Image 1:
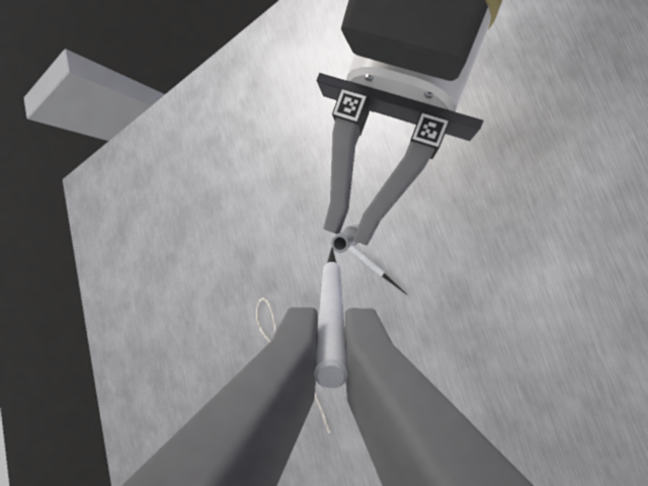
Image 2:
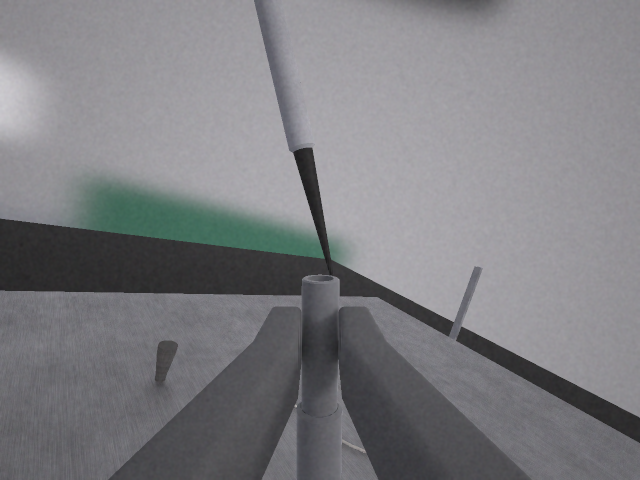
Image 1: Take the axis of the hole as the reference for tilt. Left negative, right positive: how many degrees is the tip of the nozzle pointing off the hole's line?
-12°
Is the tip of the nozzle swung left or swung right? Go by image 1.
It's swung left.
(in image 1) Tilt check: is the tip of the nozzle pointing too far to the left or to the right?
left
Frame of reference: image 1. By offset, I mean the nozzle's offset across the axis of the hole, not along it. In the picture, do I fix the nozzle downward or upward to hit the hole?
Fix it upward in the picture.
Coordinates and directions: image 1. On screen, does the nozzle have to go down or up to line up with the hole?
Up
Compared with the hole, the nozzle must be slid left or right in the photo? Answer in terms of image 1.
Right
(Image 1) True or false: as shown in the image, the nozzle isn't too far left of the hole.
False
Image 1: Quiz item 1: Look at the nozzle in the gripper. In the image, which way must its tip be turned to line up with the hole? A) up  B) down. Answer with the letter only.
B
